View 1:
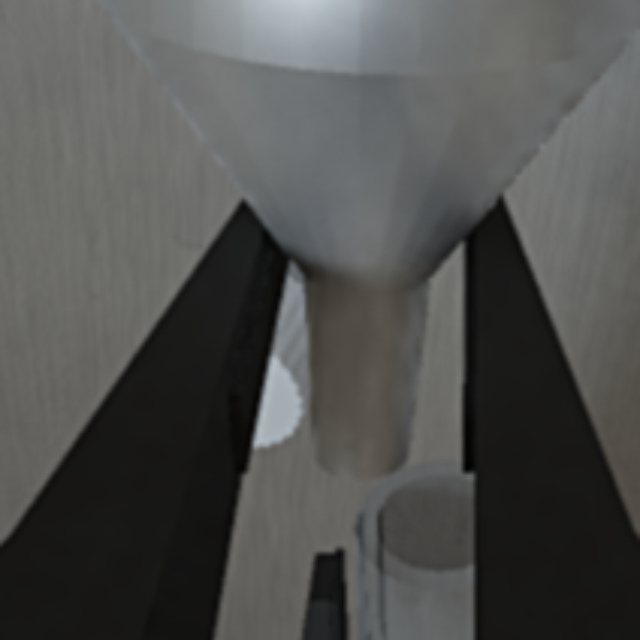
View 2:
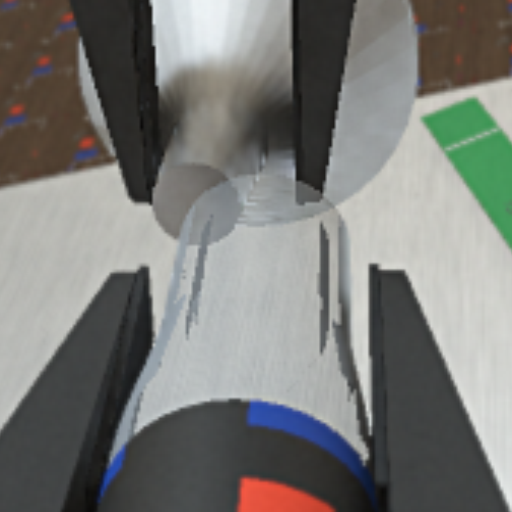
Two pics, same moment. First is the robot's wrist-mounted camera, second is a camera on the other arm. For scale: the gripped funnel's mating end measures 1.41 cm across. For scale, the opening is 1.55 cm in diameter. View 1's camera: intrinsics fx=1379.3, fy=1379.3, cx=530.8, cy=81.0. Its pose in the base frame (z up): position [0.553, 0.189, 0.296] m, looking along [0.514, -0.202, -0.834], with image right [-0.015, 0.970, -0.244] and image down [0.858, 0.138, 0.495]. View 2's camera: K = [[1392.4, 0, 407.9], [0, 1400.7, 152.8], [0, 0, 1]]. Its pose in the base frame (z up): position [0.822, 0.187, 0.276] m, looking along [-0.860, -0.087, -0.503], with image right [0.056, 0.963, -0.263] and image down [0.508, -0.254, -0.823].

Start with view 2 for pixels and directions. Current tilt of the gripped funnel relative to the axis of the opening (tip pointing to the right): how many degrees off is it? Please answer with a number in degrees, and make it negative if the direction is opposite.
-4
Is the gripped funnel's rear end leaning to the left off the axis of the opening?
No
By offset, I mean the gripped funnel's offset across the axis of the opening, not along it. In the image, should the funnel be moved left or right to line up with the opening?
Right
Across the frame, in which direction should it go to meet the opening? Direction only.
right
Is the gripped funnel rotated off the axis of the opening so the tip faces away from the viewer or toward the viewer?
Toward
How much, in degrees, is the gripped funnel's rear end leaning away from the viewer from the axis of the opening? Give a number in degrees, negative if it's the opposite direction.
6
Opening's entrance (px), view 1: [441, 521]
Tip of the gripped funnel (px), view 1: [361, 449]
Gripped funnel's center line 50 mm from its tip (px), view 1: [376, 43]
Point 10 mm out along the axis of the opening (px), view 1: [441, 457]
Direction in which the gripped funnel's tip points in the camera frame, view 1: [-0.07, 0.93, 0.36]
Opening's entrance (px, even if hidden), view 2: [265, 250]
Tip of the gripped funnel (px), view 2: [196, 204]
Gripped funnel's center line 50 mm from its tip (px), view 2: [242, 83]
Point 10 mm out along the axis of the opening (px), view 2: [269, 208]
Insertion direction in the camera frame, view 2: [0.04, 0.46, -0.89]
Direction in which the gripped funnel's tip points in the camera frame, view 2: [-0.01, 0.35, -0.94]
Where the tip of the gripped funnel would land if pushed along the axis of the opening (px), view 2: [187, 251]
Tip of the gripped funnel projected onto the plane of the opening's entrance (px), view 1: [364, 521]
